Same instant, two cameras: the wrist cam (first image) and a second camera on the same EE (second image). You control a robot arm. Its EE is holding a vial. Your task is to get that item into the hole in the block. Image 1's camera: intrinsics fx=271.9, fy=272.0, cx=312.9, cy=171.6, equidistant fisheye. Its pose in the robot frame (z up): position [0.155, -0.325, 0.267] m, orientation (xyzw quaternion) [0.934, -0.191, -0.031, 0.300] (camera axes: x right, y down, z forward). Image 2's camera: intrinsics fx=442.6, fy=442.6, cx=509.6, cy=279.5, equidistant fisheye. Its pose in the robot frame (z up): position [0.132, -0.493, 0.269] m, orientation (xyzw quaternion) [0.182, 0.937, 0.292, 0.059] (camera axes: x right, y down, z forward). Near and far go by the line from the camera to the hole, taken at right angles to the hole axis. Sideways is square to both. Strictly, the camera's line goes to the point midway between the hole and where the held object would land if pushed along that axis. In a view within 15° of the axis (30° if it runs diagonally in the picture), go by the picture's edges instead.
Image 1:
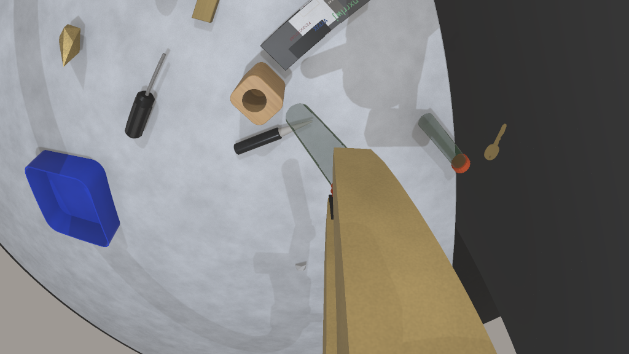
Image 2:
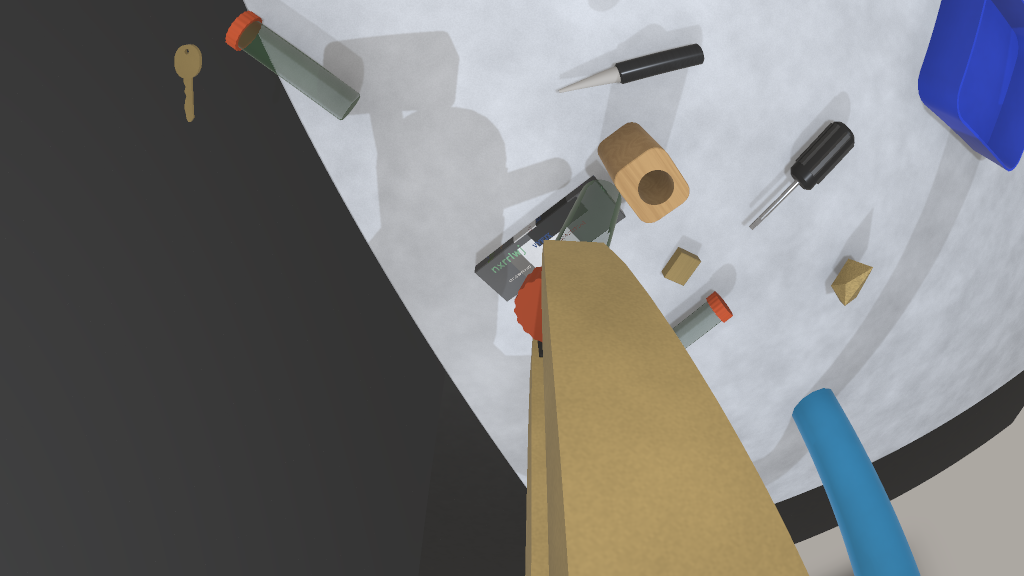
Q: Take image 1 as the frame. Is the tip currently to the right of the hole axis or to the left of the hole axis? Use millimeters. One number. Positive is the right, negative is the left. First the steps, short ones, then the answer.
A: Tip at x=298, y=115, hole at x=254, y=100
Gap along the axis ≈ 26.0 mm
Pushed straight in, it lands at x=297, y=103
Its miss has a component of 43.3 px to the right
Scale that way ≈ 1.2 px/mm
Offset = 43.3 / 1.2 = 36.1 mm
So: 36.1
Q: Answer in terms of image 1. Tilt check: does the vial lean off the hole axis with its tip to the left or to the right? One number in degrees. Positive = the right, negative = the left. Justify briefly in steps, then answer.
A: Tip at x=298, y=115
50 mm back along its center line: x=324, y=148
If it were straight, that would be at x=298, y=148
The difference has a component of 26.0 px to the right
At about 1.66 px/mm, that's 26.0 / 1.66 = 15.7 mm
Its tail end leans asin(15.7 / 50) = 18° that way, so its tip points to the left
So: -18
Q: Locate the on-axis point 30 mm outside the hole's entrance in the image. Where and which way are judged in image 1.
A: x=248, y=114
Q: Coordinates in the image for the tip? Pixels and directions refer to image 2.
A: x=600, y=198
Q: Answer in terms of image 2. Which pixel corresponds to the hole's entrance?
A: x=656, y=187
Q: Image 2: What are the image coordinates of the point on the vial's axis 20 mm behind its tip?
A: x=594, y=214
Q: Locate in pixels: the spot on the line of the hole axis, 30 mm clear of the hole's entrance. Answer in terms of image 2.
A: x=673, y=212
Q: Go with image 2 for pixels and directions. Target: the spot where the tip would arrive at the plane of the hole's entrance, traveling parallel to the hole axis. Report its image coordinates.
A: x=592, y=178
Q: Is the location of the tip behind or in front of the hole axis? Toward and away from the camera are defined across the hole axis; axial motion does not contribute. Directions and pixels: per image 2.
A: In front
